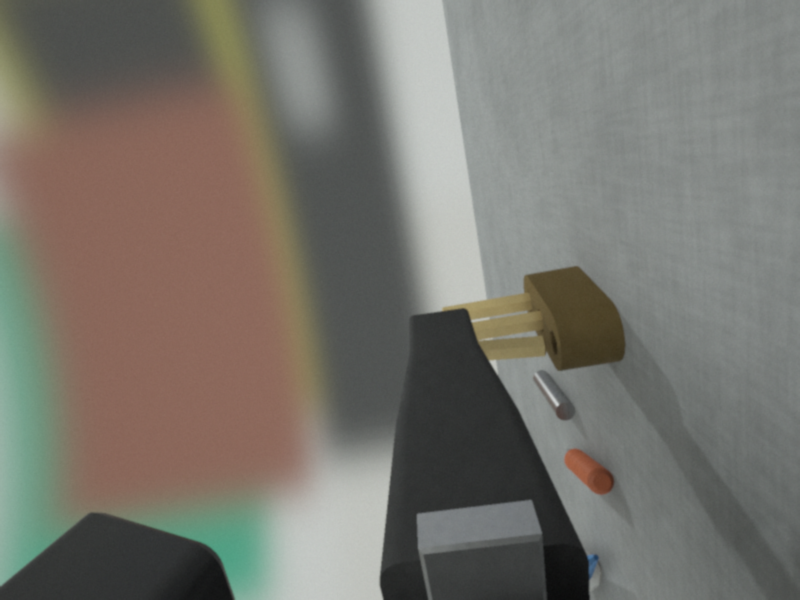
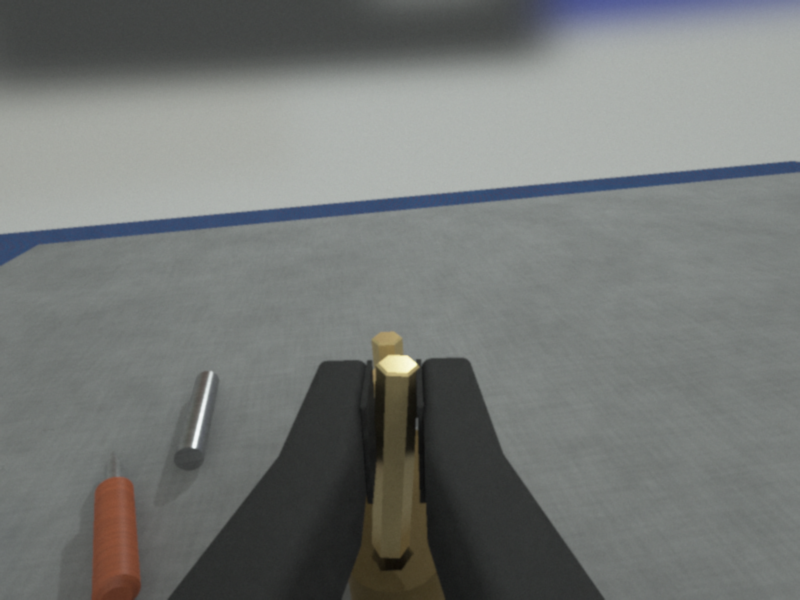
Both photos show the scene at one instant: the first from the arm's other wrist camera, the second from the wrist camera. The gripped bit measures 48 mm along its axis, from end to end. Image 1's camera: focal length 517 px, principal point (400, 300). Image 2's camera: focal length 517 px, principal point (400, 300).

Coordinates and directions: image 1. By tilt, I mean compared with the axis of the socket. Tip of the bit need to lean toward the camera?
Yes
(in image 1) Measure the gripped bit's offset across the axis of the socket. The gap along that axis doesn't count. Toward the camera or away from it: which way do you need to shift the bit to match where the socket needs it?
Away
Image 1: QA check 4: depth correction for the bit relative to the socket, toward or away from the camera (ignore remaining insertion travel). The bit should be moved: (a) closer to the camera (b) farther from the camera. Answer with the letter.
b
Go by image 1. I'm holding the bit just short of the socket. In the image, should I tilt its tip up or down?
Up
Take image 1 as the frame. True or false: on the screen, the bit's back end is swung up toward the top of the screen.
True
